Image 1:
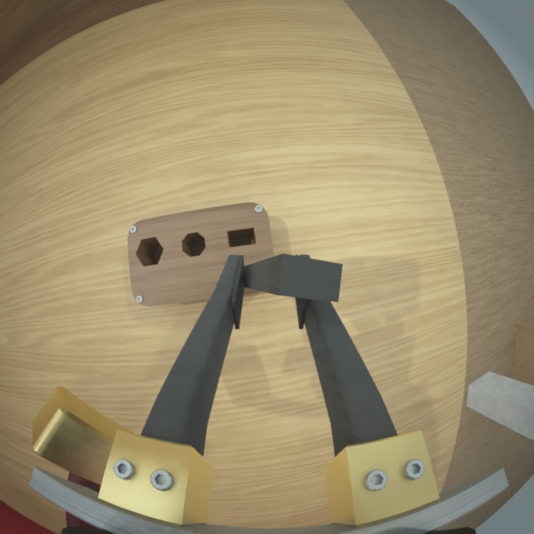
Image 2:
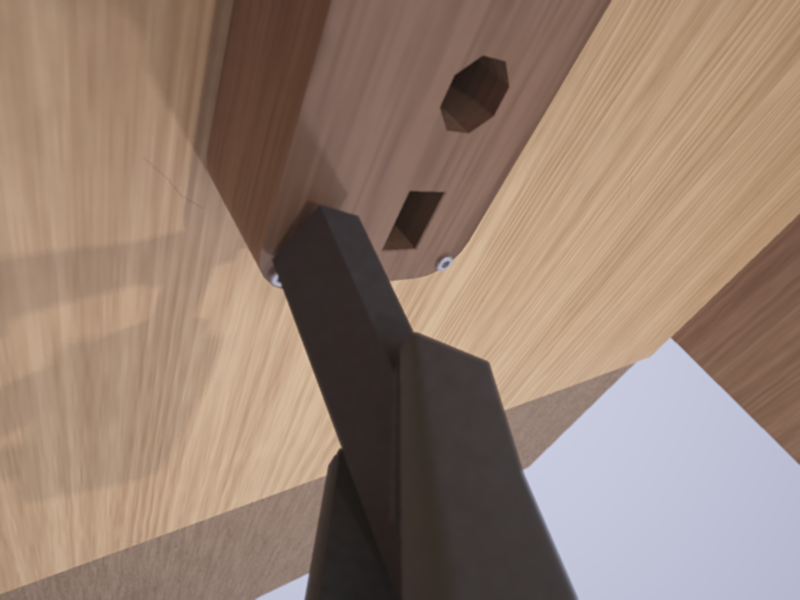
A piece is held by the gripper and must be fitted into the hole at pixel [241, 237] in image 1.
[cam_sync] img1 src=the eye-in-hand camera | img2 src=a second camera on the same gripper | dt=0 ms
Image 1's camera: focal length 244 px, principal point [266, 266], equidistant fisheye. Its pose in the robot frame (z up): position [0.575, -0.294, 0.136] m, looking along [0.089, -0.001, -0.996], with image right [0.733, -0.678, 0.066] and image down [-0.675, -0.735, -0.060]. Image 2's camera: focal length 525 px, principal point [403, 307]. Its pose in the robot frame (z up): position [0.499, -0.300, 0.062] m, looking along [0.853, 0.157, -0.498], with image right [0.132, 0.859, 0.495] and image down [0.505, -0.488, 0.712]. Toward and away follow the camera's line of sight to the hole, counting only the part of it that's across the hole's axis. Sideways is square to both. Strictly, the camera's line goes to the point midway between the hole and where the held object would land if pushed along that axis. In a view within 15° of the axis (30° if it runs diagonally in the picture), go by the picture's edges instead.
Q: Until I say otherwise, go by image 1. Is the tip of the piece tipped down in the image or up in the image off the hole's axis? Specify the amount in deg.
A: Up, 1°

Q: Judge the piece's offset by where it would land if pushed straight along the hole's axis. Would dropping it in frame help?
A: No

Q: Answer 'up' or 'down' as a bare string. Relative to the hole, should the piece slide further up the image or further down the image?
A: up

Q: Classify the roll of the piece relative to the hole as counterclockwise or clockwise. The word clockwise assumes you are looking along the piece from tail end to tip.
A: Clockwise

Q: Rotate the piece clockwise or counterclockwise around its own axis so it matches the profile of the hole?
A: Counterclockwise

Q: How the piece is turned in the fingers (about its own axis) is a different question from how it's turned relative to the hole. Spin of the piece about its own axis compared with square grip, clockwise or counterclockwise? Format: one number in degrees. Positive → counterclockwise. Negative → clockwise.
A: -8

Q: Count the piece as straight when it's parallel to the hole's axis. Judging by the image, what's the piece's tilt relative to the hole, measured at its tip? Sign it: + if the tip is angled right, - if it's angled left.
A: -10°
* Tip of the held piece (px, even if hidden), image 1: [249, 278]
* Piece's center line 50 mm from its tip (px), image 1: [271, 278]
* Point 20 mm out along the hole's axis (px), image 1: [240, 230]
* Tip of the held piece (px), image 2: [314, 237]
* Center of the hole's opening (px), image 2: [413, 222]
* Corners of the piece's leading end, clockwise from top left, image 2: [319, 204], [358, 215], [310, 266], [271, 259]
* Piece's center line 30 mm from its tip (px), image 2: [373, 375]
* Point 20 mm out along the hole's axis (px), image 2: [463, 285]
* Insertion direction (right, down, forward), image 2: [-0.50, -0.71, 0.50]
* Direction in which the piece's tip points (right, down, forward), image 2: [-0.39, -0.82, 0.41]
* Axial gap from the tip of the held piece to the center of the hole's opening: 2.2 mm
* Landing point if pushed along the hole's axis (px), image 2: [310, 230]
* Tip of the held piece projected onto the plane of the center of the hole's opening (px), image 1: [249, 278]

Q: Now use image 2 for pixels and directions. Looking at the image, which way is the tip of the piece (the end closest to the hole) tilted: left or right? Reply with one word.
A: right

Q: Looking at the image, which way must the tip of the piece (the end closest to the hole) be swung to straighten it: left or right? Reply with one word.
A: left
